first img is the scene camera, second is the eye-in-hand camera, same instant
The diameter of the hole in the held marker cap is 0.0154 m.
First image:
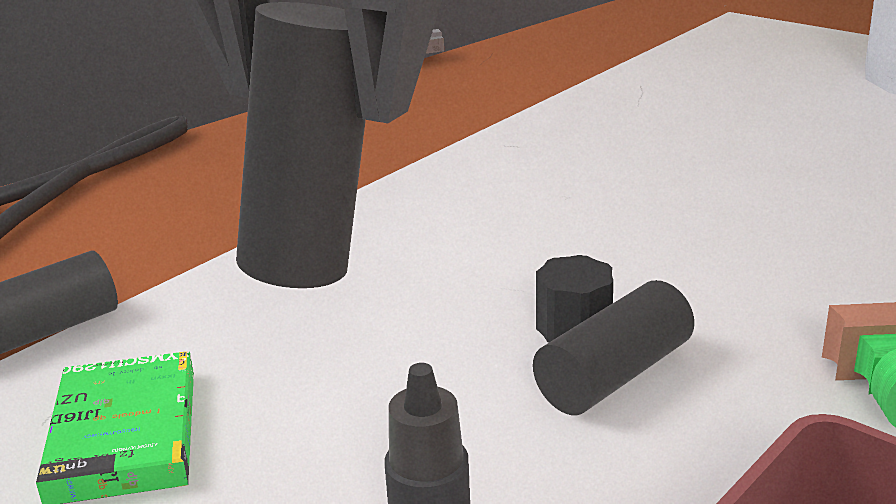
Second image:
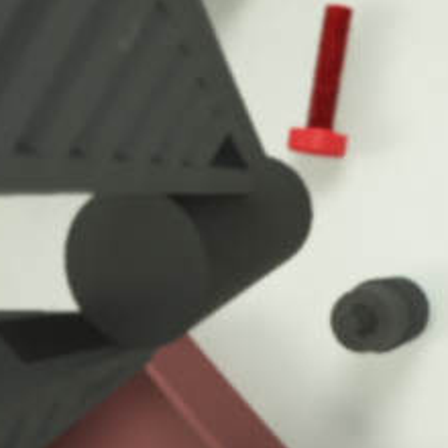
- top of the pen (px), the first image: (420,369)
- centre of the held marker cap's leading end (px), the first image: (292,265)
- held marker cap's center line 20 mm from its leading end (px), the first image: (303,154)
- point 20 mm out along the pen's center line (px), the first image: (414,277)
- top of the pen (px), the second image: (347,324)
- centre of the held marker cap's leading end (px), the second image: (258,211)
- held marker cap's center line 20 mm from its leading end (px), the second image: (210,232)
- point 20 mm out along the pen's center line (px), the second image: (311,335)
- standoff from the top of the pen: 27.6 mm
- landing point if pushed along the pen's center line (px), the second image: (317,218)
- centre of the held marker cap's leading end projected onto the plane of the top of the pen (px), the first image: (308,397)

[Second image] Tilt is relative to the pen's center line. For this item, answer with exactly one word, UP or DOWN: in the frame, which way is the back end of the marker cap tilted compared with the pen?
DOWN

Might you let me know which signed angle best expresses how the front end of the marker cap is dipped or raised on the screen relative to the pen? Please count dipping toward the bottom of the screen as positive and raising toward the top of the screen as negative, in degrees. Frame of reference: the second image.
-11°

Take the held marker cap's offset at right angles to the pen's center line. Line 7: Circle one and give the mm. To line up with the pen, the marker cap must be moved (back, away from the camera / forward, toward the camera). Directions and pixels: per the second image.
Forward, toward the camera, 4.6 mm

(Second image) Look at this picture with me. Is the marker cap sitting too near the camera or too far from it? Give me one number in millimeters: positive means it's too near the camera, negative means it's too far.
-4.6 mm

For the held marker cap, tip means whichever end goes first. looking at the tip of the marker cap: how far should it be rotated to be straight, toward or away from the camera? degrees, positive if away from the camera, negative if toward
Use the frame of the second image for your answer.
-4°

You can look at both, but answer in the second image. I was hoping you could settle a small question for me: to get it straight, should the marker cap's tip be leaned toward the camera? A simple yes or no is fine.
Yes
